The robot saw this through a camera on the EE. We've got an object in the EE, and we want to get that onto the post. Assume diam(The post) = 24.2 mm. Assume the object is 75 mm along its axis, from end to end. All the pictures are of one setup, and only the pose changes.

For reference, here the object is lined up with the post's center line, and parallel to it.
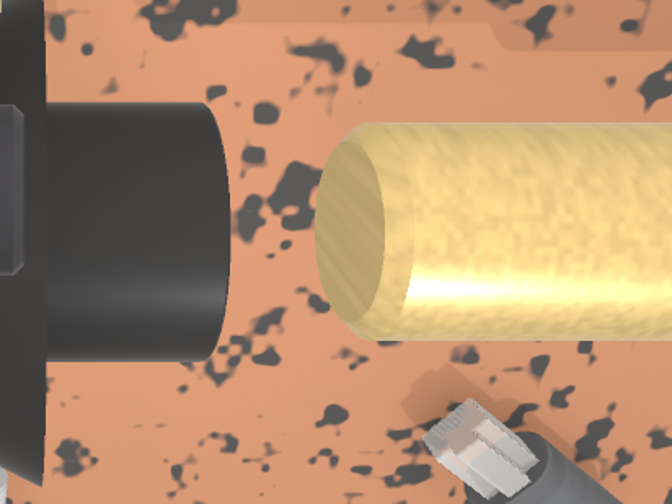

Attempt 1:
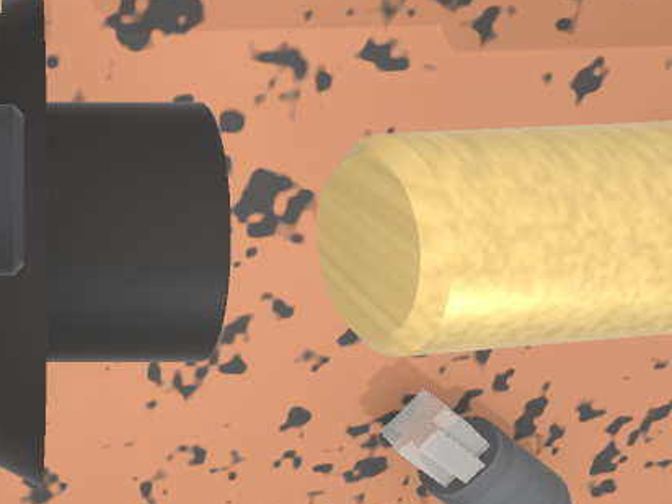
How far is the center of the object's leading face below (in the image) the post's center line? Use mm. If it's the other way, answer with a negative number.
-3
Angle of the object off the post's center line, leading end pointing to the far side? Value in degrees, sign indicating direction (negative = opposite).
-8
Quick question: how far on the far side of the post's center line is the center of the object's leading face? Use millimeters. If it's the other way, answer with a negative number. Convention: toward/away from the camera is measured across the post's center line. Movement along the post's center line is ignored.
5
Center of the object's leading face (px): [199, 231]

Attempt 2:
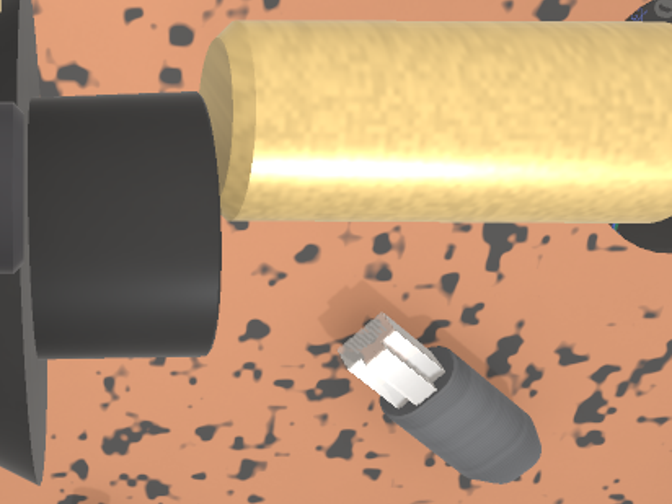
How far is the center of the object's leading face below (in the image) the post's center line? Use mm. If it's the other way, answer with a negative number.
12
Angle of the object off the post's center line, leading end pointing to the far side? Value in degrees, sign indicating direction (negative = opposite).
-3
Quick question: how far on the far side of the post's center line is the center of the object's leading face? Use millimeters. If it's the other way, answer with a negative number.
-11
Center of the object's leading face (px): [199, 223]

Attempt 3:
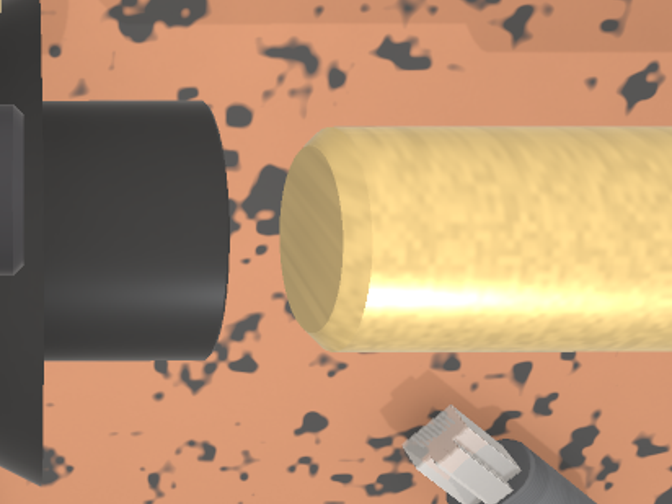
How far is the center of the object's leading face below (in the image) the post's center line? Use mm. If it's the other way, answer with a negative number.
-1
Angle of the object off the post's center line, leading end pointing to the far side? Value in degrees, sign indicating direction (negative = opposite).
0
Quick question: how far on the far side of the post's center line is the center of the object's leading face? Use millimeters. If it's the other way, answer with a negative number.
2
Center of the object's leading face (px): [199, 229]
